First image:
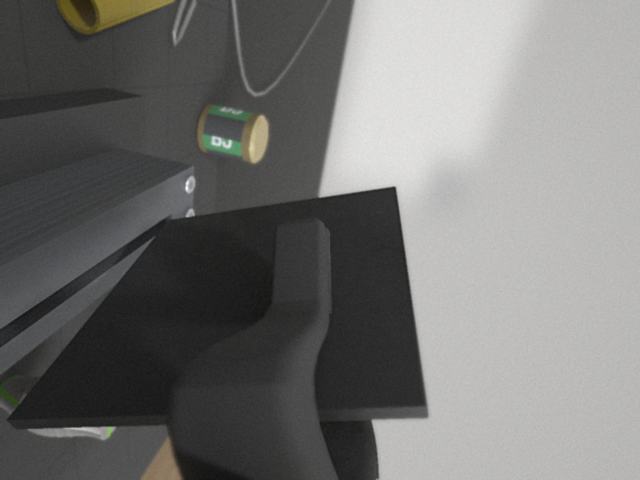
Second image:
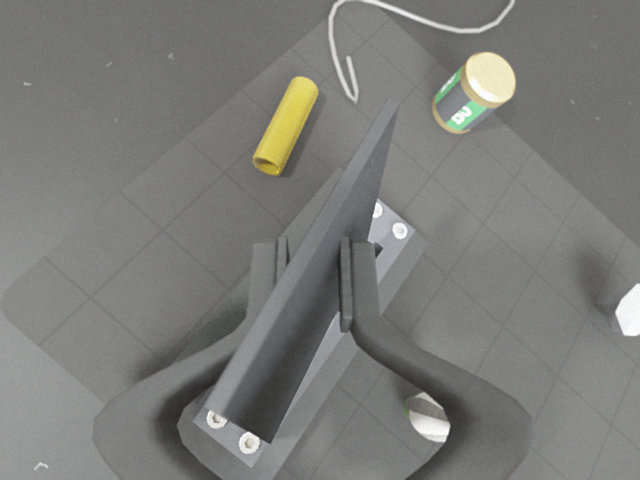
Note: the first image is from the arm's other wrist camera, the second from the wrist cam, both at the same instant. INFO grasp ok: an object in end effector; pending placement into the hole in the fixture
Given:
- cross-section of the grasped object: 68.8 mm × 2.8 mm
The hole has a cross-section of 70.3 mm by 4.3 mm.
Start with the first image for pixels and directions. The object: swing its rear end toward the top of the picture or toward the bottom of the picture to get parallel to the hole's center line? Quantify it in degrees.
19° down
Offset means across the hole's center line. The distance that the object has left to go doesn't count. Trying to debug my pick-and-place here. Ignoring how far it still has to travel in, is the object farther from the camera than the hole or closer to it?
Closer
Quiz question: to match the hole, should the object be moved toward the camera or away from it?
Away from it
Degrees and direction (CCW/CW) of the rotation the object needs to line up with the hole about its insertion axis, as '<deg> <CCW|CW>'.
9 CW
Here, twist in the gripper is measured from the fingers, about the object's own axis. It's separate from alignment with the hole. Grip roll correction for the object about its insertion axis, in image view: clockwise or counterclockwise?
counterclockwise
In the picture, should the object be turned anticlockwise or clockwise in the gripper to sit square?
anticlockwise
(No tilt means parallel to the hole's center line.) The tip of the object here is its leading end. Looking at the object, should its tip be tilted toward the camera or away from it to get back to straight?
toward
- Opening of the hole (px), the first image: (104, 265)
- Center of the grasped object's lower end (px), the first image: (113, 295)
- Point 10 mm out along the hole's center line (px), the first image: (137, 275)
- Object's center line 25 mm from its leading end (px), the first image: (204, 285)
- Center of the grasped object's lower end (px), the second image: (318, 338)
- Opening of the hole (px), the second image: (328, 315)
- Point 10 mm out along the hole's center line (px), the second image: (336, 313)
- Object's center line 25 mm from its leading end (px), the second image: (319, 312)
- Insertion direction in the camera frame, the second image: [-0.25, 0.24, 0.94]
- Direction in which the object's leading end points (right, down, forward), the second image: [0.00, 0.50, 0.86]
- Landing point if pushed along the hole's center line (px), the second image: (311, 338)
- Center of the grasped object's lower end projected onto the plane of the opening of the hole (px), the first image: (75, 284)
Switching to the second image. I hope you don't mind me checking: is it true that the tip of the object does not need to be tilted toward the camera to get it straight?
No
